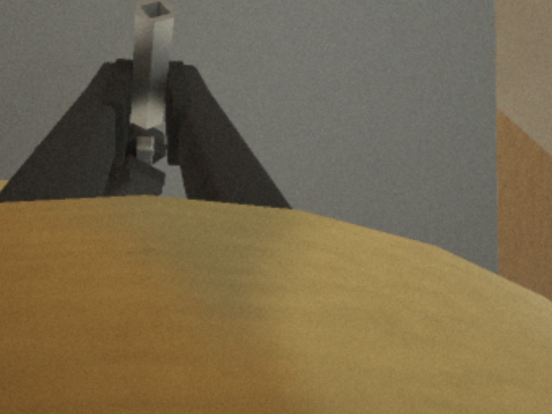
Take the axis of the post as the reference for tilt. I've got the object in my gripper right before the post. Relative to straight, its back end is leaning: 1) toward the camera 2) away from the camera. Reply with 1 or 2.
1
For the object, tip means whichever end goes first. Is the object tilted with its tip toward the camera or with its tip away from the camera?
It's tilted 2° with its tip away from the camera.
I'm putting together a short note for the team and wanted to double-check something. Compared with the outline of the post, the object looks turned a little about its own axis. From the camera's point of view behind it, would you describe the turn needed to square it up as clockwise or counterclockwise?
Clockwise
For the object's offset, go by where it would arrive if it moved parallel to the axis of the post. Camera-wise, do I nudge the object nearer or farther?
nearer
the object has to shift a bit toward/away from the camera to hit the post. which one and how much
toward, 2.1 mm
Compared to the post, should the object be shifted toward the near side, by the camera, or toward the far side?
Toward the near side, 2.1 mm.
